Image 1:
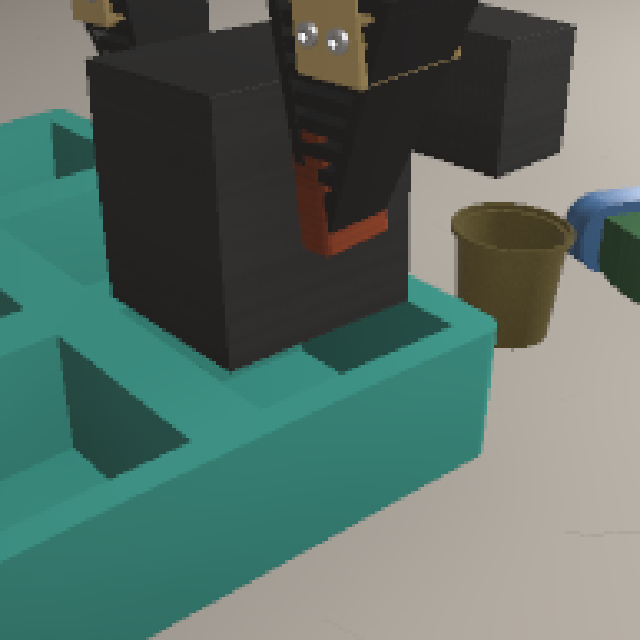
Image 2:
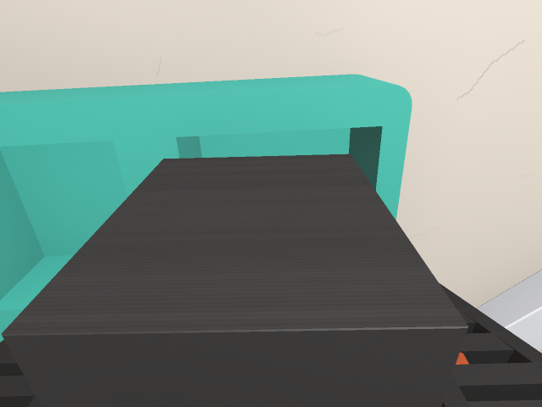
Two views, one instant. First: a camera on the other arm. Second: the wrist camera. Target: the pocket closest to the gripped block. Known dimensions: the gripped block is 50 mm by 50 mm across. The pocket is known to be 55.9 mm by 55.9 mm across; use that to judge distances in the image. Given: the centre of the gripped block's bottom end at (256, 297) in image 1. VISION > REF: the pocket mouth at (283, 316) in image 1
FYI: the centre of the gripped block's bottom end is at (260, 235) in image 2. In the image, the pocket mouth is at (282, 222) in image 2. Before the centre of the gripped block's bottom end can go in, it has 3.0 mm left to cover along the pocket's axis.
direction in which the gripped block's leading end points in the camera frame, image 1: [-0.02, 0.79, 0.62]
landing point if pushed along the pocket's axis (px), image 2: (260, 230)
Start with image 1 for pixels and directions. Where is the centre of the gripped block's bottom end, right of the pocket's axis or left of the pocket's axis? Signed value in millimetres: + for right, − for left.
-6.3
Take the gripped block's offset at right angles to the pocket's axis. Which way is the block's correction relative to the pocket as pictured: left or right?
Right
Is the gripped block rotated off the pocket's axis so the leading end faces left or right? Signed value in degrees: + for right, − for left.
2
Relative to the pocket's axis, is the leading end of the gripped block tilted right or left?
right
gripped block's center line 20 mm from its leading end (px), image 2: (257, 279)
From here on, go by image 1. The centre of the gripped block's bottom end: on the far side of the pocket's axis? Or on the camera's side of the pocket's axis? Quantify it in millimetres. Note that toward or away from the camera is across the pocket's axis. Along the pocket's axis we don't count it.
4.1 mm to the far side
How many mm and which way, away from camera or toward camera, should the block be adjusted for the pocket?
4.1 mm toward the camera.
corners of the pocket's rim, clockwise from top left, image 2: (175, 137), (382, 126), (365, 288), (203, 298)
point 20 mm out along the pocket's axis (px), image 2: (288, 260)
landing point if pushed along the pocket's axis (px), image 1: (256, 308)
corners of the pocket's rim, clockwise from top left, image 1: (119, 310), (301, 245), (453, 325), (261, 410)
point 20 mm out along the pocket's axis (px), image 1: (283, 238)
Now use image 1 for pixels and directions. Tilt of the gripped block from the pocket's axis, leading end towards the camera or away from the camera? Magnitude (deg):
2° towards
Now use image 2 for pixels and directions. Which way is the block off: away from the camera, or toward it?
away
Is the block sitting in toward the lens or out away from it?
out
